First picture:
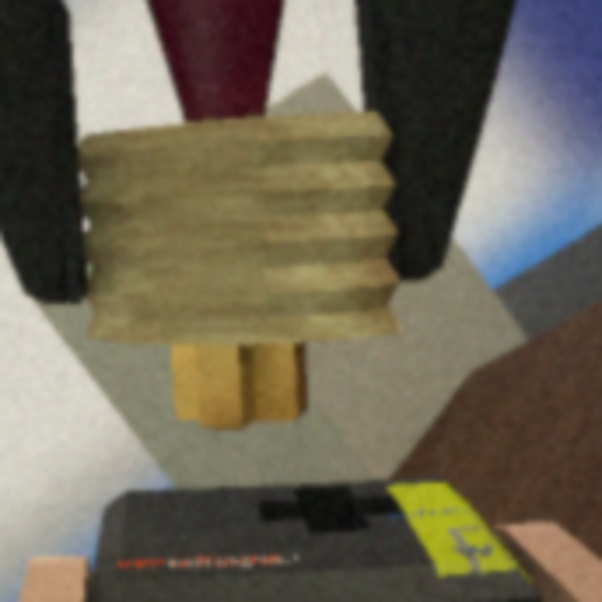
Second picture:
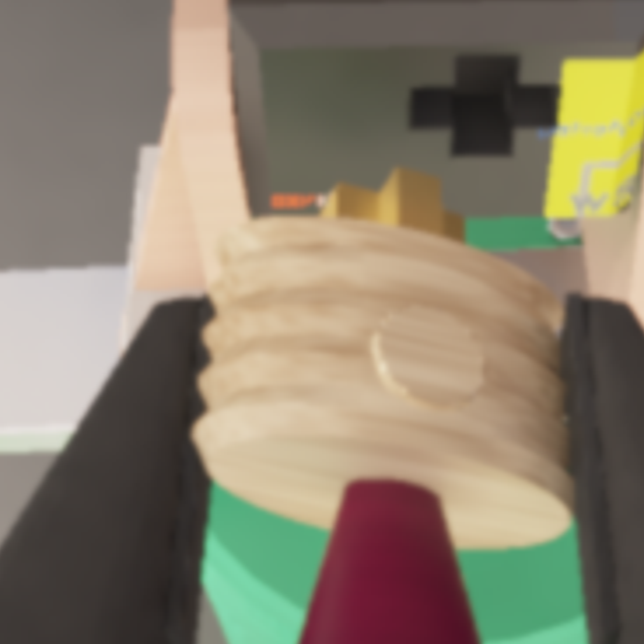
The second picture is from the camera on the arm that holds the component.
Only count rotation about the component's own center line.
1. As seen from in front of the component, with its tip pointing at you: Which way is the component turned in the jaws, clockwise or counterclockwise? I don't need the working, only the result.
counterclockwise
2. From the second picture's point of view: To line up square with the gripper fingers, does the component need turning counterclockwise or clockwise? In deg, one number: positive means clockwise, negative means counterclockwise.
-22
